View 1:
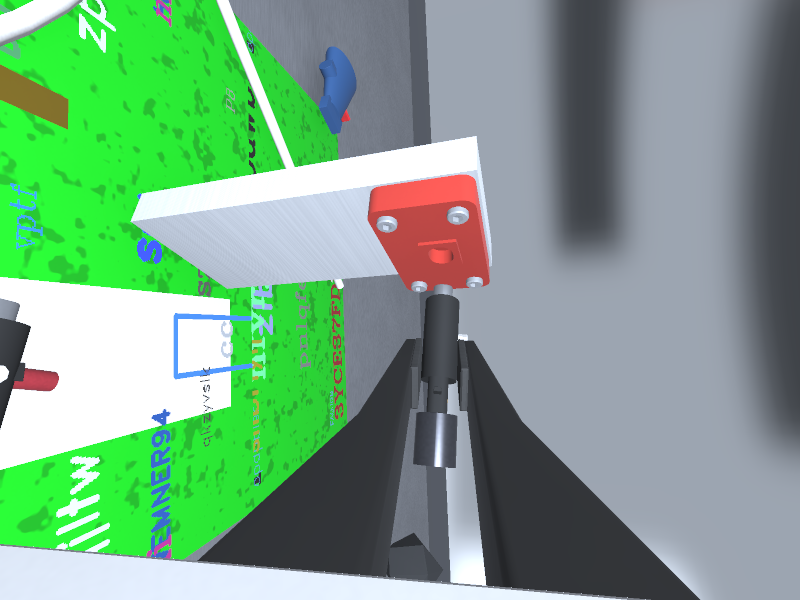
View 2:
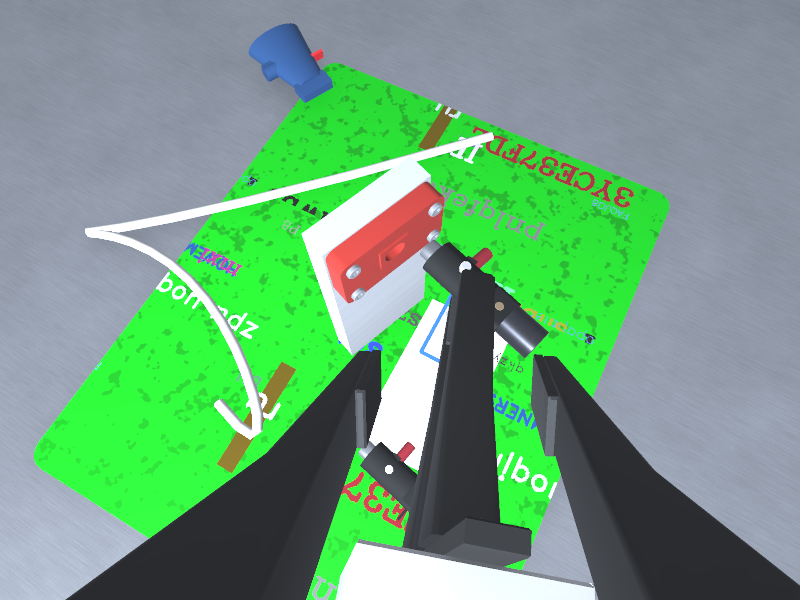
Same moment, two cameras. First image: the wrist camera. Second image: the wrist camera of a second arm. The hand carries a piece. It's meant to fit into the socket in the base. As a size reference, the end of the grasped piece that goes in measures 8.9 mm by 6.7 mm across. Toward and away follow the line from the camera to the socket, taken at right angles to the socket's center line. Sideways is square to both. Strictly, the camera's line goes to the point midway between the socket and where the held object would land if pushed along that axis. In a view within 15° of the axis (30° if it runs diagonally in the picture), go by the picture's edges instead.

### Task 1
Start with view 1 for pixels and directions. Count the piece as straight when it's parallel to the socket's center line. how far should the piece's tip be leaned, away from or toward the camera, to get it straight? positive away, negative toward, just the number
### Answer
+5°
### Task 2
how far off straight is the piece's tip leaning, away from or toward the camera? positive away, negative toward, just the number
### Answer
-5°
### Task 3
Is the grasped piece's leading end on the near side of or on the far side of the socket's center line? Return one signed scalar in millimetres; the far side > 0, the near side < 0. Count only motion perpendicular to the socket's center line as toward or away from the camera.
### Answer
12
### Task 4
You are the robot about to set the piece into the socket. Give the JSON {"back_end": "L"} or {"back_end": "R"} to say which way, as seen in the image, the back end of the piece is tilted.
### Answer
{"back_end": "L"}
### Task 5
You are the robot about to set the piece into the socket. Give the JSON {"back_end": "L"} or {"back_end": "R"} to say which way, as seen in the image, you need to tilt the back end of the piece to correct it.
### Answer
{"back_end": "R"}
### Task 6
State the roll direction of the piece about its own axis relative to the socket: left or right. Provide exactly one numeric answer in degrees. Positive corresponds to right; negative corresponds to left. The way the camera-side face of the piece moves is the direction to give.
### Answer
11
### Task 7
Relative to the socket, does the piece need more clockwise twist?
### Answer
No.
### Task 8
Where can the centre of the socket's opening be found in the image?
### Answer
(441, 255)
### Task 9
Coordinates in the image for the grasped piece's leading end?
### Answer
(443, 288)
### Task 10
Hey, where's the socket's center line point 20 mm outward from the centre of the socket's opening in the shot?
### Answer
(440, 311)
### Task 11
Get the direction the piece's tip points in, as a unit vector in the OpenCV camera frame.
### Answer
[0.08, -0.94, 0.34]
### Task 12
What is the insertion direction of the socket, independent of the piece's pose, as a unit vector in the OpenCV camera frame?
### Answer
[0.06, -0.90, 0.42]
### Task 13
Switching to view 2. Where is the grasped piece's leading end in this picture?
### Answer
(427, 247)
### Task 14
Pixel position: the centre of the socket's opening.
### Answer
(395, 251)
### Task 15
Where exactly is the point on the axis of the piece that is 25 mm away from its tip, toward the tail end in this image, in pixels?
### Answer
(473, 288)
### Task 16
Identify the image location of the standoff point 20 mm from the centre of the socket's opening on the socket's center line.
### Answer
(428, 286)
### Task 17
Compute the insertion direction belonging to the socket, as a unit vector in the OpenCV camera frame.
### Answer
[-0.65, -0.69, 0.31]
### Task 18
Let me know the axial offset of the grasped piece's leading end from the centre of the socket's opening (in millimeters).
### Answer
6 mm
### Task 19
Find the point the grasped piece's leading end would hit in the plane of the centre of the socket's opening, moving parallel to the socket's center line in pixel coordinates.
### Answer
(416, 236)
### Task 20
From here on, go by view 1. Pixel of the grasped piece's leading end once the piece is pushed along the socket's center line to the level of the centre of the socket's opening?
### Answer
(443, 272)
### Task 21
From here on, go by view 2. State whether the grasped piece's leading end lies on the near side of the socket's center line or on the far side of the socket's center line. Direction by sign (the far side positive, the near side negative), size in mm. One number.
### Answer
5
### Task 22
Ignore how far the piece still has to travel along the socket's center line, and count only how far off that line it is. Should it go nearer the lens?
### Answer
Yes
